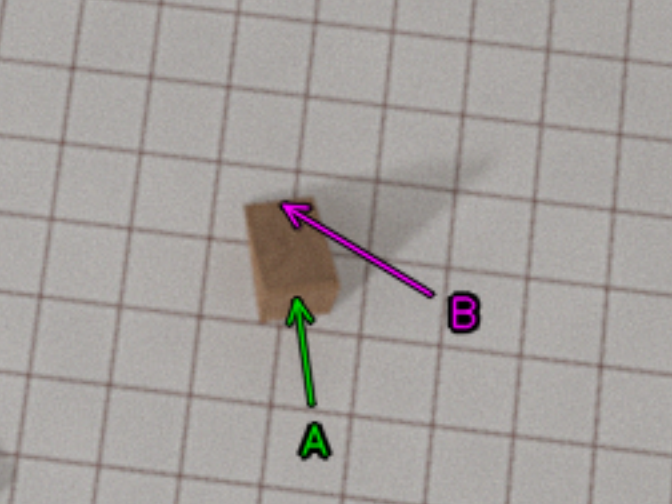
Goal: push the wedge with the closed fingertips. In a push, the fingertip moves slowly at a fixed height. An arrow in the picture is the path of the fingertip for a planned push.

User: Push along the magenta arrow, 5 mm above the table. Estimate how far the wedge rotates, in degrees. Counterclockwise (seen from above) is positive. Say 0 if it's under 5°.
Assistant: 40
